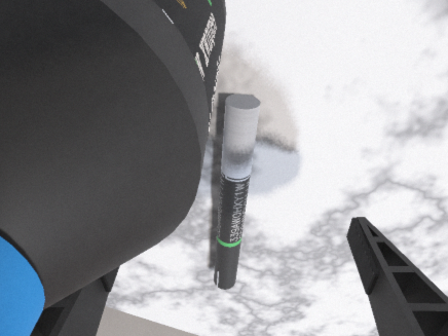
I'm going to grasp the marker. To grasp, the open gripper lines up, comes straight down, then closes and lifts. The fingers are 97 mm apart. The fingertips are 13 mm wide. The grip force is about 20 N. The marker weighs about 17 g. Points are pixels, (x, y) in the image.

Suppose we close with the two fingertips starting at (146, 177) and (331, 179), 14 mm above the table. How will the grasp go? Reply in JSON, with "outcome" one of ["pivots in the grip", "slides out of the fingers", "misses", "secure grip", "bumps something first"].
{"outcome": "slides out of the fingers"}
